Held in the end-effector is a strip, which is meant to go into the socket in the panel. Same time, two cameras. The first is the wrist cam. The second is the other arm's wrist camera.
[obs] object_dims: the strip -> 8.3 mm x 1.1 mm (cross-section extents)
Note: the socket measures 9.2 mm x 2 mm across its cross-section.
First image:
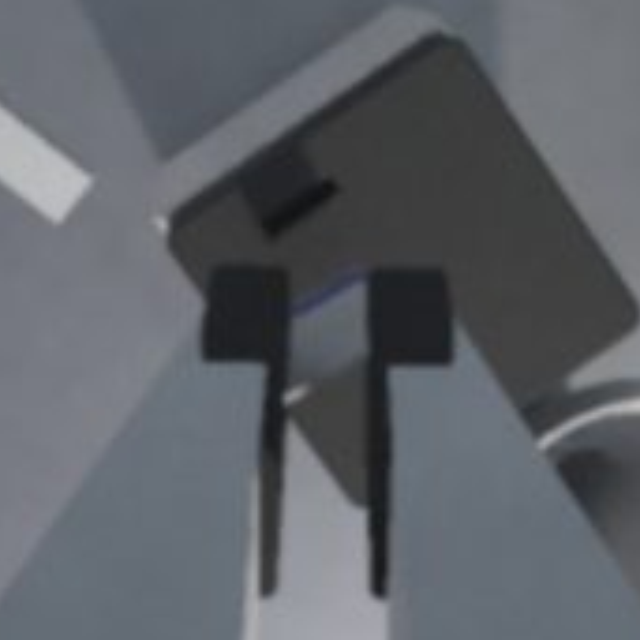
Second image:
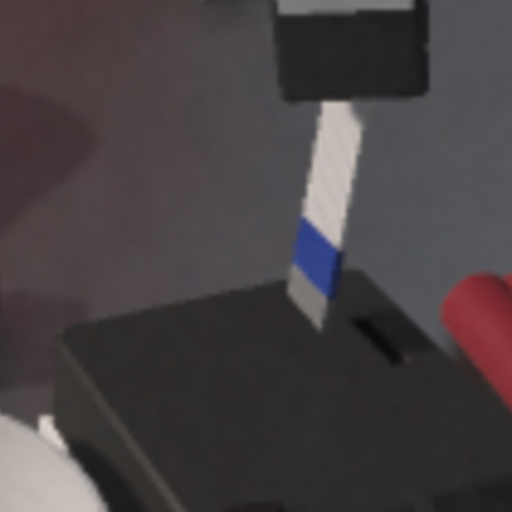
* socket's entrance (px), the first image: [300, 206]
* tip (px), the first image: [328, 288]
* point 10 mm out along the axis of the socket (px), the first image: [306, 219]
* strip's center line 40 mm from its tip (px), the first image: [327, 360]
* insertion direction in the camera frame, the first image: [-0.07, -0.17, 0.98]
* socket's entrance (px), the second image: [379, 339]
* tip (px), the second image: [308, 311]
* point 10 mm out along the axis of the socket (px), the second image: [393, 265]
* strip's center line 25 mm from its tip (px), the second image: [347, 103]
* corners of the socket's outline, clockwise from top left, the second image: [351, 318], [365, 315], [409, 360], [394, 363]
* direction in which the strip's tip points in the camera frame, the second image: [-0.11, 0.78, 0.62]
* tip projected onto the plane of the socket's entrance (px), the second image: [303, 342]
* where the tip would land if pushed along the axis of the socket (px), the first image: [325, 281]
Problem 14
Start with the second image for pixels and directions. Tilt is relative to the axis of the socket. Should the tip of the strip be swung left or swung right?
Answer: It should be swung right.
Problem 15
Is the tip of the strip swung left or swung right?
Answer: It's swung left.
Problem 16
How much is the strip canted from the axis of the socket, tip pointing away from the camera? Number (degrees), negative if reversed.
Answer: -4
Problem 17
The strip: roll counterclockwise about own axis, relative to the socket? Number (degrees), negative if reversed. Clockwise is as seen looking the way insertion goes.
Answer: -4
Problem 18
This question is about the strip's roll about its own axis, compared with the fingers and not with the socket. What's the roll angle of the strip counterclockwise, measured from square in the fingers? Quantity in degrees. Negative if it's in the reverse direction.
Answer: 31
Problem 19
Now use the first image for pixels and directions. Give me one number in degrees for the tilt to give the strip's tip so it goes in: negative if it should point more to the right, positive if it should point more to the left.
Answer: +4°
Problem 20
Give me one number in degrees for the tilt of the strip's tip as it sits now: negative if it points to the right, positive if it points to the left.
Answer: -4°
